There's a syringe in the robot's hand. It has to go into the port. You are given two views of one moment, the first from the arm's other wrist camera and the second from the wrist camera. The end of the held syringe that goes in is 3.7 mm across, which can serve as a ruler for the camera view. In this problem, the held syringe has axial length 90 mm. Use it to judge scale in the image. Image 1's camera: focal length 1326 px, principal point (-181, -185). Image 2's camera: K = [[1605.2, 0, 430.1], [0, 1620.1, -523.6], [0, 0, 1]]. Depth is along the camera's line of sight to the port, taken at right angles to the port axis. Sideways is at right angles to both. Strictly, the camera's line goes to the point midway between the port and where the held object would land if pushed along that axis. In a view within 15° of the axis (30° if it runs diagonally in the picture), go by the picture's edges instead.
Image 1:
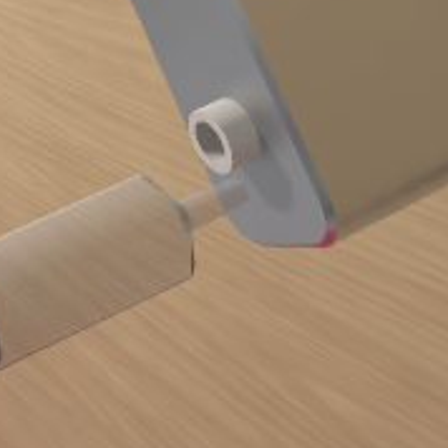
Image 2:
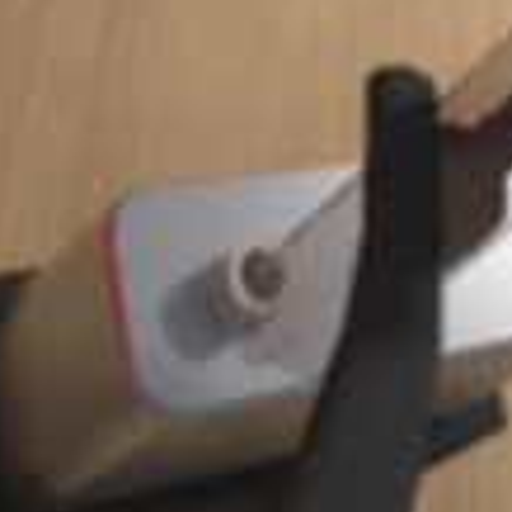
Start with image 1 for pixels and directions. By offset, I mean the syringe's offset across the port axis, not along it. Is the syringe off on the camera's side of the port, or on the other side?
the camera's side
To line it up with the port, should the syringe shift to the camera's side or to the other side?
the other side
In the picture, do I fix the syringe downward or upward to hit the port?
Fix it upward in the picture.
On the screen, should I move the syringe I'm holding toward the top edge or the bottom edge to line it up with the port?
top
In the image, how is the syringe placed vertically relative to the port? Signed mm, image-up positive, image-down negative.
-6 mm
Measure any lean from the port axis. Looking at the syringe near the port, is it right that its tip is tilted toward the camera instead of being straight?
Yes
